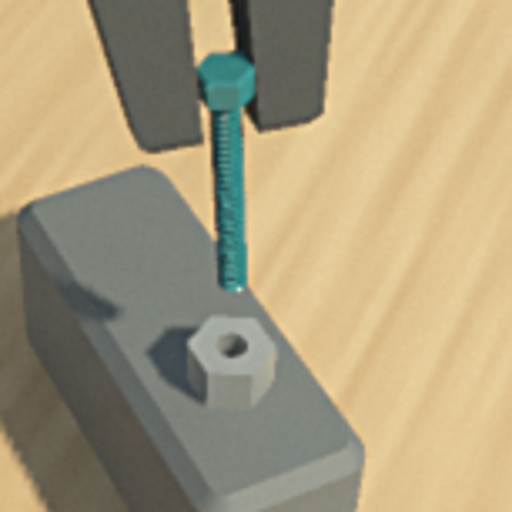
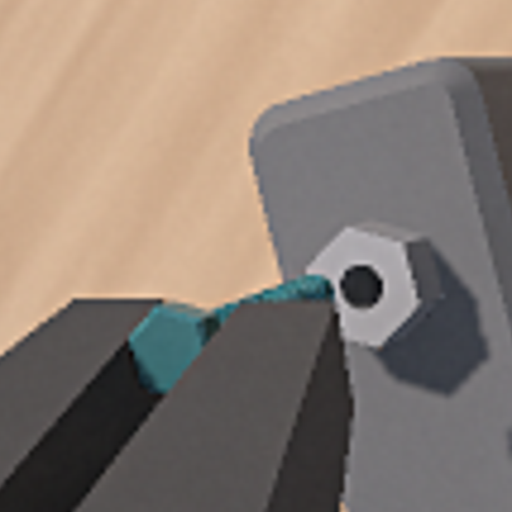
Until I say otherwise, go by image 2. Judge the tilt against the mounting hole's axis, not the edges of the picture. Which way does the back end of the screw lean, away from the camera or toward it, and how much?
Toward the camera, 3.5 degrees.

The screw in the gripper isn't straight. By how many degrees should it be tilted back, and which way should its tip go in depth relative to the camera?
3.5°, tip toward the camera

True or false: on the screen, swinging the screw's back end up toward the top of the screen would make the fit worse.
False

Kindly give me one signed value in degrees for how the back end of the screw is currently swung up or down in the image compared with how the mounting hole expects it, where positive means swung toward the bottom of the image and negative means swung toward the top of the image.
+1.5°

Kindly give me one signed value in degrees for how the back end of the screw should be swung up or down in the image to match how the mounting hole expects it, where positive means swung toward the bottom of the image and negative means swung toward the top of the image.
-1.5°
